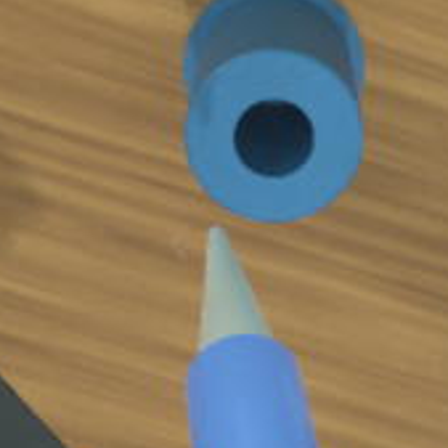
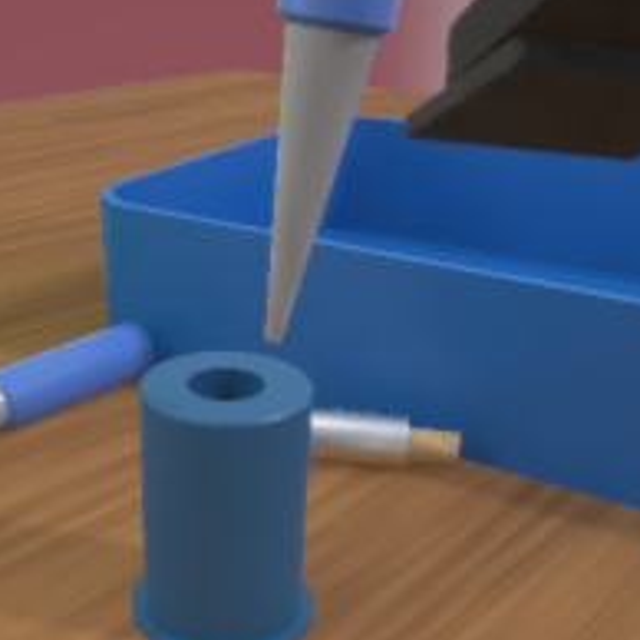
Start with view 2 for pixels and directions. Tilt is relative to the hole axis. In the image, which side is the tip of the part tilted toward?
Left
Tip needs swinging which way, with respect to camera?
Away from the camera.
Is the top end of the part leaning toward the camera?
No
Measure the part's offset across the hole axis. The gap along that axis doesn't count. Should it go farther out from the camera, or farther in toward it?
Farther out from the camera, 10.0 mm.
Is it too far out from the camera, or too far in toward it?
Too far in toward the camera, 10.0 mm.
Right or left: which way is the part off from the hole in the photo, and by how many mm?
Right, 5.7 mm
